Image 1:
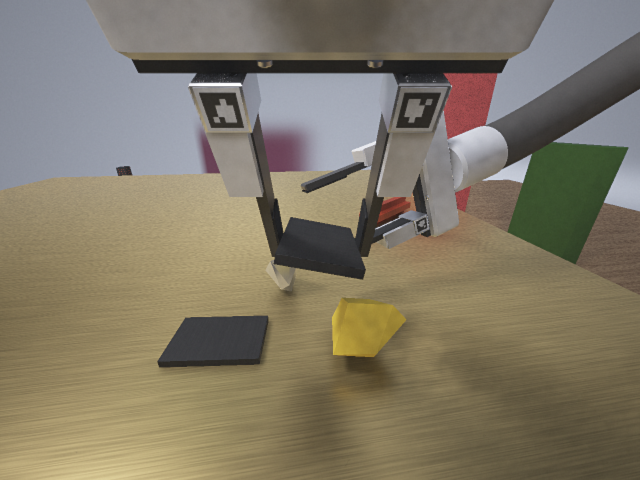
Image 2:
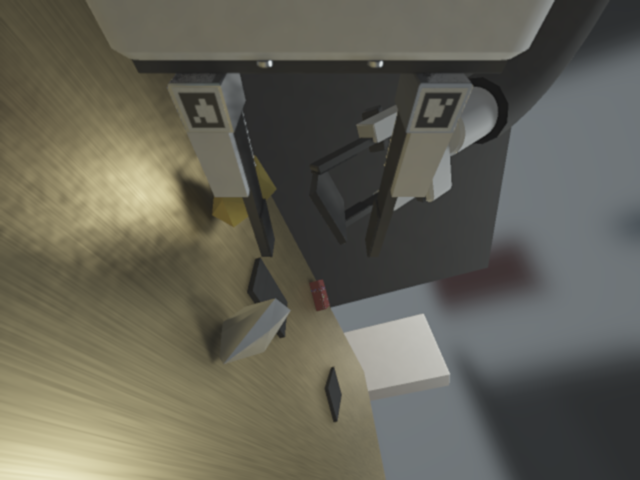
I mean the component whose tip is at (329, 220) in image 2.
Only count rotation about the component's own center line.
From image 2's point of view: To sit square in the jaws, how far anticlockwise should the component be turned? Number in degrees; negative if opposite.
-11

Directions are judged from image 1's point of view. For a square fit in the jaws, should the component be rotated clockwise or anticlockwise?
Anticlockwise

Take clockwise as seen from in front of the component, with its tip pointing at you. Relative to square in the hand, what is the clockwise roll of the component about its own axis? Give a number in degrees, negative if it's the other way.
-11

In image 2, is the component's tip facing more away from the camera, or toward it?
Toward
